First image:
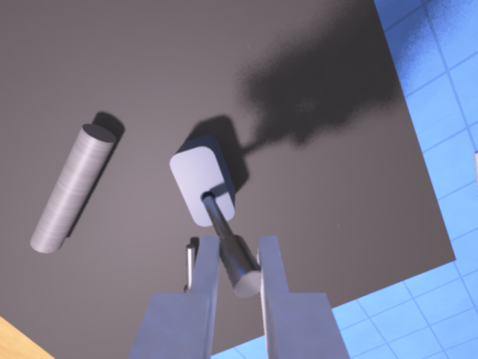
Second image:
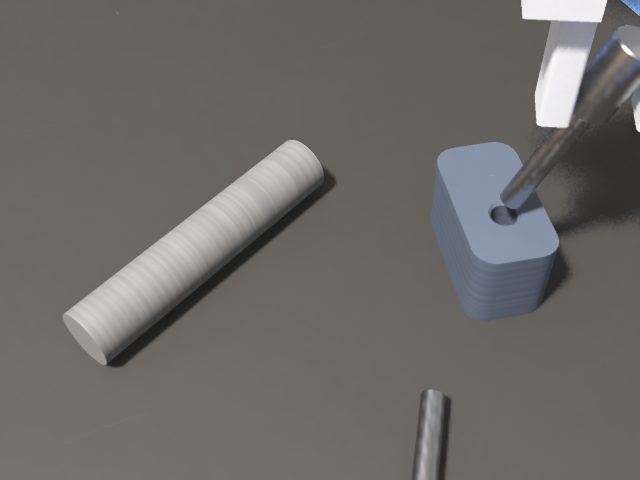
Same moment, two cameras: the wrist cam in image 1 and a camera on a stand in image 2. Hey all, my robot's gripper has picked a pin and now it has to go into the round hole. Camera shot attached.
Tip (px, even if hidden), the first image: (208, 201)
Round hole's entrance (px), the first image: (208, 198)
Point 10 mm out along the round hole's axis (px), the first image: (206, 204)
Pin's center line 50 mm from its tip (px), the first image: (232, 248)
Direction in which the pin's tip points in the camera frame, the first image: [-0.34, -0.40, 0.85]
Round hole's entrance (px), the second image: (504, 213)
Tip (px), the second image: (509, 200)
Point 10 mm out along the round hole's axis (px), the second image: (508, 194)
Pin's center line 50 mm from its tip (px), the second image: (590, 103)
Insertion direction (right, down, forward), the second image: [0.03, 0.65, 0.76]
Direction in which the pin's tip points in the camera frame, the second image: [-0.30, 0.55, 0.78]
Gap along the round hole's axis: 6.2 mm
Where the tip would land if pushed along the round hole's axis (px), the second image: (507, 212)
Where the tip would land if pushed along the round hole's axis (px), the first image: (209, 197)
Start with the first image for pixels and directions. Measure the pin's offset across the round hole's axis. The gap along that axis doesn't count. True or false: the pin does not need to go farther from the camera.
False
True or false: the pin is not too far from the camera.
True
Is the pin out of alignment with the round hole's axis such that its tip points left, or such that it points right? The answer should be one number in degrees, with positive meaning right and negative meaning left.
-20
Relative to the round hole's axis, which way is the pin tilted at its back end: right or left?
Right
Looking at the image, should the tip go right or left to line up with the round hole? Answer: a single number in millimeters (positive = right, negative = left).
-0.8
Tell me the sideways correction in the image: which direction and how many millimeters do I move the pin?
Left, 0.8 mm
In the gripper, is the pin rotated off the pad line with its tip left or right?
Left
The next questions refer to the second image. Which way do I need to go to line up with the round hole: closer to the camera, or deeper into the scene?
Closer to the camera.
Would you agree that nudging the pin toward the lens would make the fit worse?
No
